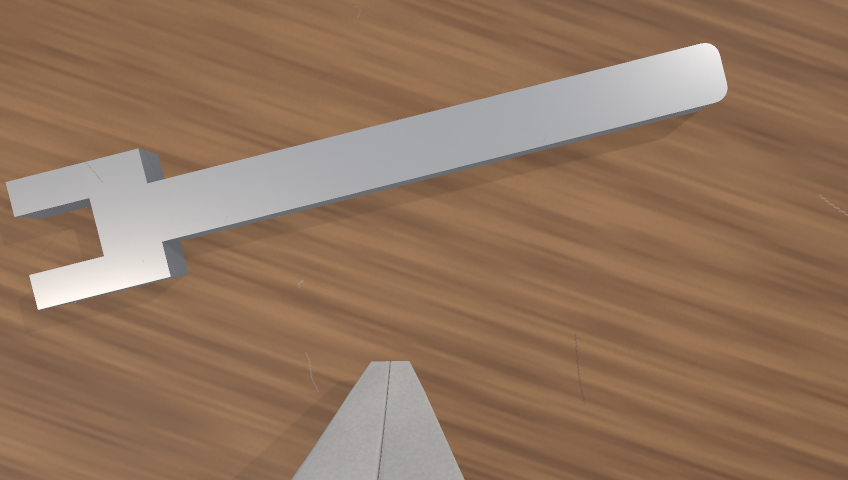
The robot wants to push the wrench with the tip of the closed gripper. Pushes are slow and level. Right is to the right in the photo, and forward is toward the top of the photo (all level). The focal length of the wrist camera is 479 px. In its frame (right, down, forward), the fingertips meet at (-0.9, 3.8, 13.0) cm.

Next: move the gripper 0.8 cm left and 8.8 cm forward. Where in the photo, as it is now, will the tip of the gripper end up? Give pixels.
(363, 57)

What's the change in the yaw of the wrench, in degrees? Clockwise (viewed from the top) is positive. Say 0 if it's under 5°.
-23
